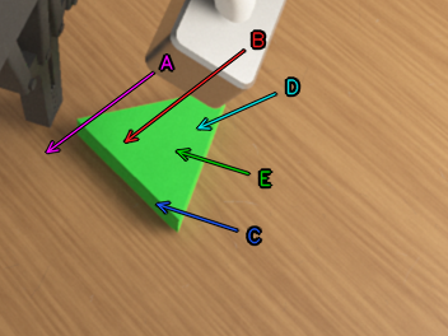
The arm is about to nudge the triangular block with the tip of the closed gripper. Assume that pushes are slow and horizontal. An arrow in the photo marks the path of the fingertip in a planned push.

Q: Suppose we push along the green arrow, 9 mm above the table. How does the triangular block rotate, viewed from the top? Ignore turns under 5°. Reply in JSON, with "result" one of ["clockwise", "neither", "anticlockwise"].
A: {"result": "neither"}
